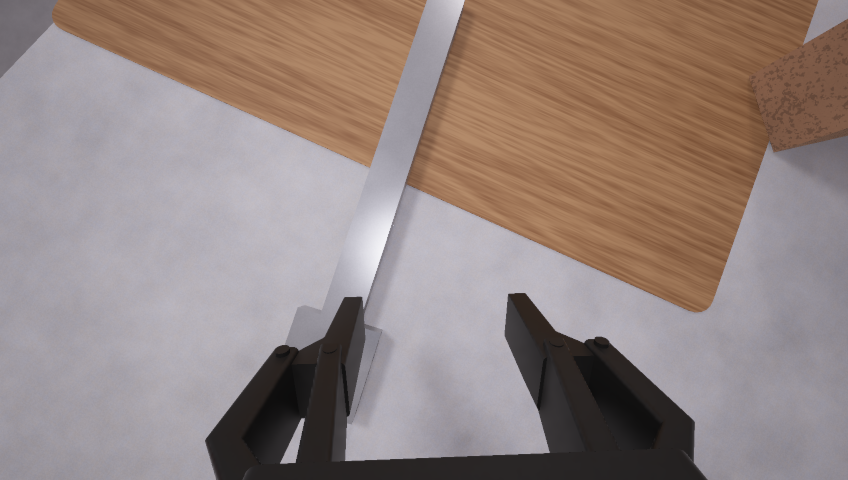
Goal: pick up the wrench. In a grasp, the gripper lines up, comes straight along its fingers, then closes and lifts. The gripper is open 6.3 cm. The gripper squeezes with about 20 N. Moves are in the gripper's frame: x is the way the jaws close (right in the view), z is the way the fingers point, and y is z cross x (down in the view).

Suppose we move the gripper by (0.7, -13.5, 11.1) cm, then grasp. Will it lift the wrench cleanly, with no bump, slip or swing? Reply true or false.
false

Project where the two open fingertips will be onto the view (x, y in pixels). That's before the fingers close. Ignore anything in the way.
(384, 27) and (487, 28)

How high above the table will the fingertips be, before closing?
1.5 cm
